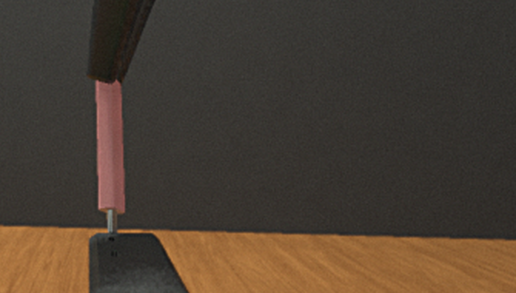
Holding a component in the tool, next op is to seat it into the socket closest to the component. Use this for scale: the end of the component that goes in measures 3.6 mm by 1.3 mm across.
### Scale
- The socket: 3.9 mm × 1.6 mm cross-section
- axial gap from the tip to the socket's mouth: 2.0 mm
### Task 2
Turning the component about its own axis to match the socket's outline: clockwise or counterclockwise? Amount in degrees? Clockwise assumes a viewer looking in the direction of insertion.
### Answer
Unclear from this view: probably between 6.0 degrees clockwise and 39.0 degrees counterclockwise. A closer look or another angle would help.
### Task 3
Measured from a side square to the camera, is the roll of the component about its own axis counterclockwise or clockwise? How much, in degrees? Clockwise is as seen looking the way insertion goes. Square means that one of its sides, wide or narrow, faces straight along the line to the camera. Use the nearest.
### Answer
Hard to tell from this view: somewhere between 59.0 degrees clockwise and 15.0 degrees clockwise. I'd look again from closer, or from another side.
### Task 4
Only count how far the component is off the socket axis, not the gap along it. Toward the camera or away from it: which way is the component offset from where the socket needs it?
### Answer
Toward
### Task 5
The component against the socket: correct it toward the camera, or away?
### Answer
away
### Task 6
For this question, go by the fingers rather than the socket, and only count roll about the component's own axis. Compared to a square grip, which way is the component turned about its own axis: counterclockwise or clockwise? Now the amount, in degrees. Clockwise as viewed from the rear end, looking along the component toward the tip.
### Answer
Can't tell exactly from this view: probably between 49.0 degrees clockwise and 5.0 degrees clockwise. I'd look again from closer, or from another side.
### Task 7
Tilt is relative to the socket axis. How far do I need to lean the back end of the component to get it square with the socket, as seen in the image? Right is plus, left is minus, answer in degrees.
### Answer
1.8°
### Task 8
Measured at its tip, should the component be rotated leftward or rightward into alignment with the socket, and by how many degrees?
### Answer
Leftward, 1.8°
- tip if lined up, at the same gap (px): (111, 230)
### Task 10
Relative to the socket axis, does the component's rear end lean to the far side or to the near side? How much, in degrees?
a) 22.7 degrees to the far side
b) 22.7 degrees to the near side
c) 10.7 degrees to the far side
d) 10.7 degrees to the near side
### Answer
a
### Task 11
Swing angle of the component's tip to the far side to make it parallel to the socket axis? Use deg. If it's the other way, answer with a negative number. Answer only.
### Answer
22.7
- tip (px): (112, 232)
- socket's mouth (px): (111, 238)
